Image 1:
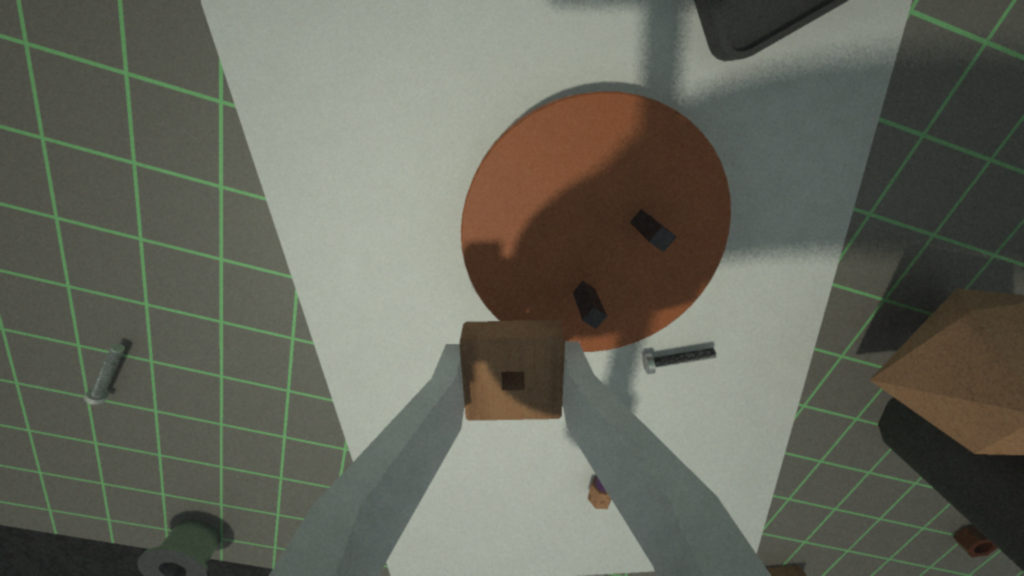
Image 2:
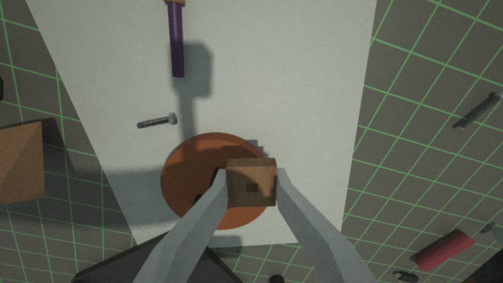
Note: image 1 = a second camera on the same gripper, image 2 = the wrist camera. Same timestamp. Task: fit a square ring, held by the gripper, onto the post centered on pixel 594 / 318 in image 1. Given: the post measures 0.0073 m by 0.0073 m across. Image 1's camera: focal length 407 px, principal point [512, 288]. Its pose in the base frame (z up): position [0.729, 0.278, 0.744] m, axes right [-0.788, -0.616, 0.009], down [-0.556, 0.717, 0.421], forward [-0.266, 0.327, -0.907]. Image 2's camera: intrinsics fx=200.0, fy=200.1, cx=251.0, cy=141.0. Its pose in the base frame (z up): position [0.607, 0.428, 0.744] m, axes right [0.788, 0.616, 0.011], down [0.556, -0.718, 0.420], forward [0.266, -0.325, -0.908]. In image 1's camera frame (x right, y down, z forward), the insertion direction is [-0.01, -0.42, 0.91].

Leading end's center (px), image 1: [512, 361]
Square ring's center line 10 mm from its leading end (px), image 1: [512, 376]
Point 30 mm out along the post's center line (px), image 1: [611, 361]
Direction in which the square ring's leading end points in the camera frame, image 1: [-0.01, -0.42, 0.91]
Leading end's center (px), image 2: [251, 178]
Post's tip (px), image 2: [214, 187]
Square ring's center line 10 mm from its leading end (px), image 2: [251, 185]
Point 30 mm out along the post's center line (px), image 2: [207, 212]
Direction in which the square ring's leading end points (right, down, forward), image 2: [-0.01, -0.42, 0.91]
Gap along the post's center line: 8 mm
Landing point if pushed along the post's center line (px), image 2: [251, 172]
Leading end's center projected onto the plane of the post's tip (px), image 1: [512, 350]

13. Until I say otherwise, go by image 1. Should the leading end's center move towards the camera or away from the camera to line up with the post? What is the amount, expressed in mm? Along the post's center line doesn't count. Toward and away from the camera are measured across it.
Towards, 8 mm

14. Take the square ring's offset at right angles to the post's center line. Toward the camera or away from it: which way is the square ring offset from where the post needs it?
Away

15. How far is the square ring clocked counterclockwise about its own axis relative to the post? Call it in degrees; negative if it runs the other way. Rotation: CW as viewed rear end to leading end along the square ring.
35

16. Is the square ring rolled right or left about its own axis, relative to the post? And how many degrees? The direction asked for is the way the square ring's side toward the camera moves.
Left, 35 deg

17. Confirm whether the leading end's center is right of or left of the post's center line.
Left

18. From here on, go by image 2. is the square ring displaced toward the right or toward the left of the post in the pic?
toward the right
